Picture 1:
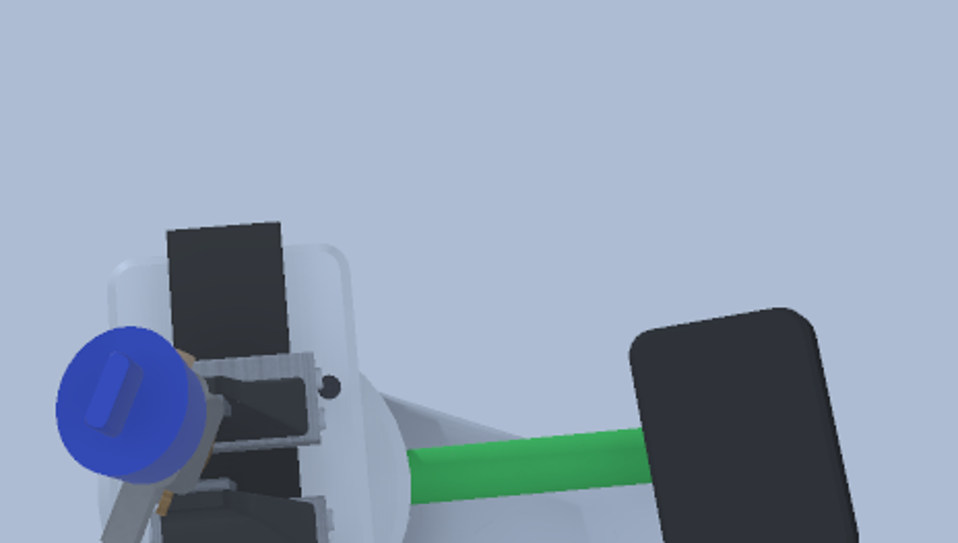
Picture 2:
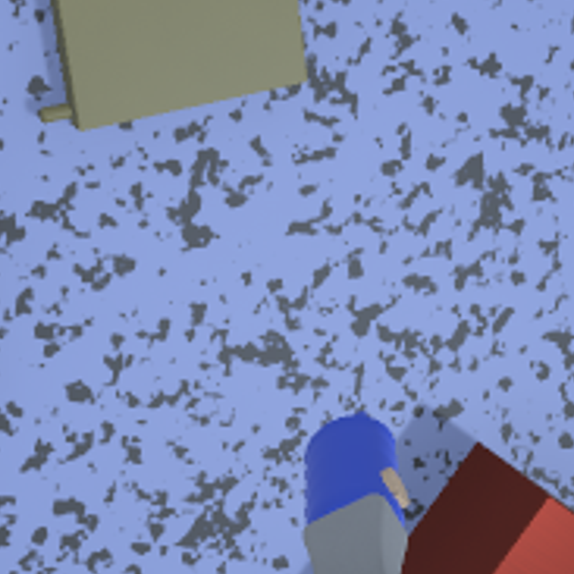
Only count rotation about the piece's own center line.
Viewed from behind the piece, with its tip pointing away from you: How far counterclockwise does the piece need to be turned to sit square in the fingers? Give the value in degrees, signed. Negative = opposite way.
-25.2
